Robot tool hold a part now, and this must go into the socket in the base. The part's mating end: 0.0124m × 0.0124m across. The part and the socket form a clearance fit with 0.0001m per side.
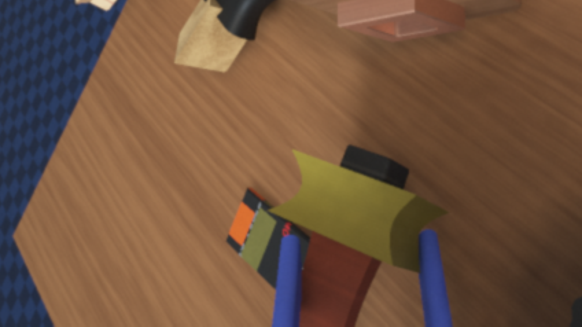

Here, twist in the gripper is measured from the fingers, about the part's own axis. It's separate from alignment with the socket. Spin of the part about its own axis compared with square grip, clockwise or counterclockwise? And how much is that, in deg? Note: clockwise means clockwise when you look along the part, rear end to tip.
Counterclockwise, 28°
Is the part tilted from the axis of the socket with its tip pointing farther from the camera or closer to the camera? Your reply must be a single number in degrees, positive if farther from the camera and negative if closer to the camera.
2
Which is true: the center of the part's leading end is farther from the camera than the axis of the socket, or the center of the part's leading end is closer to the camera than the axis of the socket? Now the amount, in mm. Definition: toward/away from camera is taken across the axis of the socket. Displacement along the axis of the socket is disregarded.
Farther, 5.8 mm
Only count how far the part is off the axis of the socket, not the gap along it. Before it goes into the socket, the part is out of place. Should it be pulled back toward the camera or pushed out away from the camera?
Pulled back
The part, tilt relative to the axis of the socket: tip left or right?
Right
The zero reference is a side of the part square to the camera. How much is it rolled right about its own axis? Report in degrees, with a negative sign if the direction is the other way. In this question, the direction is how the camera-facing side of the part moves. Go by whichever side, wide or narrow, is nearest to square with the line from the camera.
-27
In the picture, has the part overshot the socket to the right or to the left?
It has overshot to the left.
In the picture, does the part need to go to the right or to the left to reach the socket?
It needs to go to the right.
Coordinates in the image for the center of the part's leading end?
(379, 156)
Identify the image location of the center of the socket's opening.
(402, 28)
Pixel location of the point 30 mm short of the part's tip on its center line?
(331, 287)
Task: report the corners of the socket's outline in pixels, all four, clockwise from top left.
(365, 27), (409, 19), (438, 29), (396, 36)
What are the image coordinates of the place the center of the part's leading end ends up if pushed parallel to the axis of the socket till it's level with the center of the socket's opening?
(378, 34)
